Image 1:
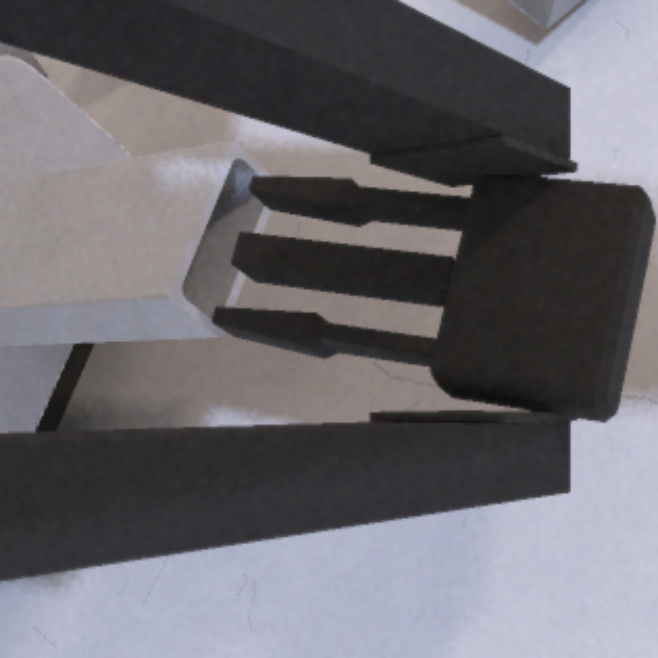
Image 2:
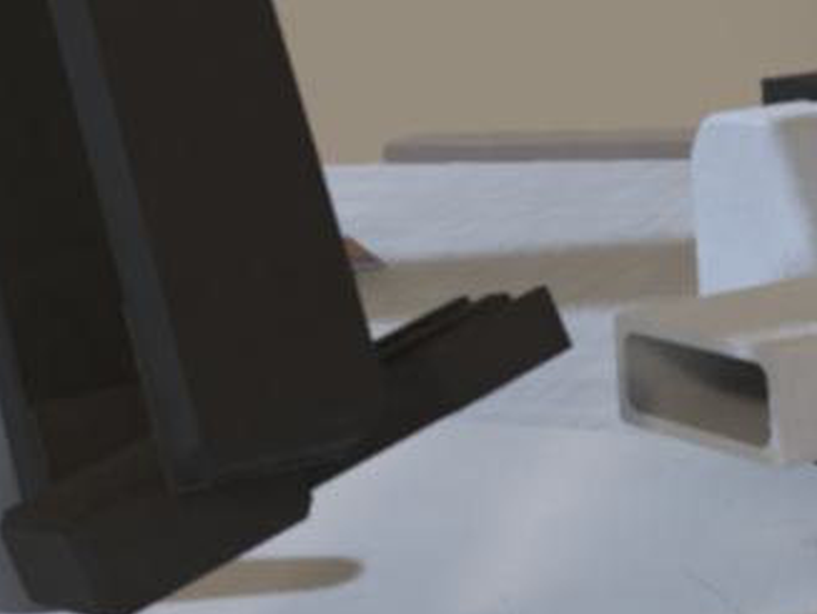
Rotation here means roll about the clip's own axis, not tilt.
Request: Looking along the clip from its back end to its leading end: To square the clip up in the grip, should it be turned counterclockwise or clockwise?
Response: counterclockwise
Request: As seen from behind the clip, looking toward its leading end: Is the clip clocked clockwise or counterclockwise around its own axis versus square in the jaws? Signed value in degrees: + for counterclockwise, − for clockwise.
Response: -15
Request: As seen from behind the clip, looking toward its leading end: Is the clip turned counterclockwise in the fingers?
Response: no
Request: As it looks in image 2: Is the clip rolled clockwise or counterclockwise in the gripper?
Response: clockwise
